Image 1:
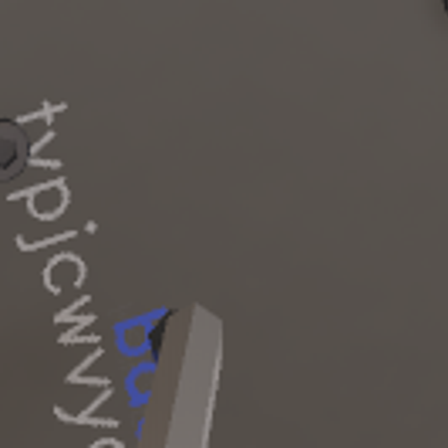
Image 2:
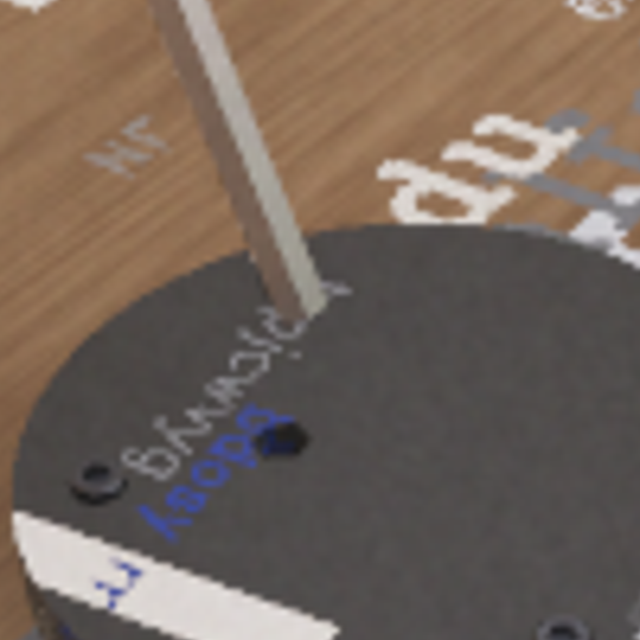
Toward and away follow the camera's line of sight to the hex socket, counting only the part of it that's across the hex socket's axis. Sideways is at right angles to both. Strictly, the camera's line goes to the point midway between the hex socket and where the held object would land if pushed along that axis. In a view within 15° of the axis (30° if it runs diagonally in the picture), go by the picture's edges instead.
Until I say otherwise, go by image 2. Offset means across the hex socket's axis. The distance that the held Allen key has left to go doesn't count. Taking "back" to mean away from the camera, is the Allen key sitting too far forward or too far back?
too far back

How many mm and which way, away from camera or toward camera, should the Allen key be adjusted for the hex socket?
4.6 mm toward the camera.

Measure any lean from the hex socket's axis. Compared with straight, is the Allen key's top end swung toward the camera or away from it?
The top end is swung away from the camera.

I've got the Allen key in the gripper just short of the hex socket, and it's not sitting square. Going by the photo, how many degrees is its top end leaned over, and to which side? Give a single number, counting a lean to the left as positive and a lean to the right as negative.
17°

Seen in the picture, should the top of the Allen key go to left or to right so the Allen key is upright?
right

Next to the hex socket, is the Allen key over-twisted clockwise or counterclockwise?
clockwise

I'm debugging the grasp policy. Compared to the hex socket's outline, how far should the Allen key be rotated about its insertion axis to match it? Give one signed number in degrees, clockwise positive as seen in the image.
-14°

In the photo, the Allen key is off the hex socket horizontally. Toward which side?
The right side

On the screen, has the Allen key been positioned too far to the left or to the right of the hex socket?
It has been positioned too far to the right.

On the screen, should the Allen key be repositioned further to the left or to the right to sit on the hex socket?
It should be repositioned further to the left.
